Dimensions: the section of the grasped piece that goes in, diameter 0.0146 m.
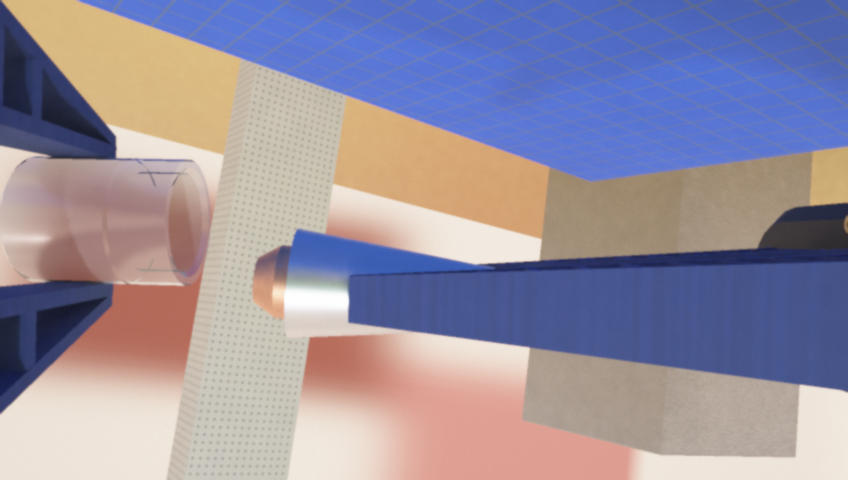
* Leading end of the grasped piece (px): (257, 279)
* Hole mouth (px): (190, 222)
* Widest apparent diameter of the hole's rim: 99 px
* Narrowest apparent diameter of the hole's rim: 36 px
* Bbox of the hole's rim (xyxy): [170, 172, 206, 271]
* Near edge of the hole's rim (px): (170, 219)
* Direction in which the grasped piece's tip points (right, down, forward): [-0.99, -0.09, -0.06]
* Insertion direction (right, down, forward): [-1.00, -0.02, 0.02]
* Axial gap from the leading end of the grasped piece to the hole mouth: 2.2 mm
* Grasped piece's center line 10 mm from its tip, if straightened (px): (307, 280)
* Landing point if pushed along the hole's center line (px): (246, 279)

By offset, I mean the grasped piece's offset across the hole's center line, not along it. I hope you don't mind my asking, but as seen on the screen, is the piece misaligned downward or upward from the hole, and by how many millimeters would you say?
Downward, 9.6 mm

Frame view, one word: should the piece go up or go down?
up

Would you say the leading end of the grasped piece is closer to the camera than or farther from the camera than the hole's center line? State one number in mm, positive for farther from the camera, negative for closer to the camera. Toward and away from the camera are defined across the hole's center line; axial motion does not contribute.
+31.9

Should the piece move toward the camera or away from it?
toward

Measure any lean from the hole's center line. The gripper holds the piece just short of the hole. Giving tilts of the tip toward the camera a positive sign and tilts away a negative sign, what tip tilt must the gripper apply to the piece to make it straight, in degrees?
-5°

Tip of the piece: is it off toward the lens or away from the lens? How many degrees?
Toward the lens, 5°

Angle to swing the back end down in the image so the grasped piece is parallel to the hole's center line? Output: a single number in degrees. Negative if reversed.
-3
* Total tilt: 6°
